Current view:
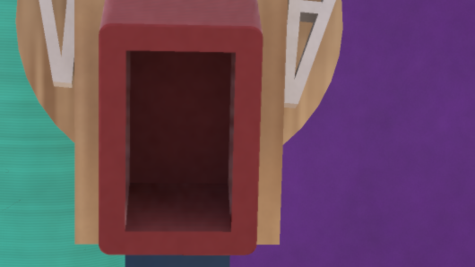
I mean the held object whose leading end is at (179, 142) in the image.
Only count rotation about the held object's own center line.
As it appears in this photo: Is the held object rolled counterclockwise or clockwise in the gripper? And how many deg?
counterclockwise, 5 degrees

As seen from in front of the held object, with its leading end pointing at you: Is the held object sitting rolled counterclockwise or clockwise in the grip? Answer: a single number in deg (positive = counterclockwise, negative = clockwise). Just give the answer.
5

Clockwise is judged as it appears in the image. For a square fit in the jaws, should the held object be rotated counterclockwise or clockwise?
clockwise
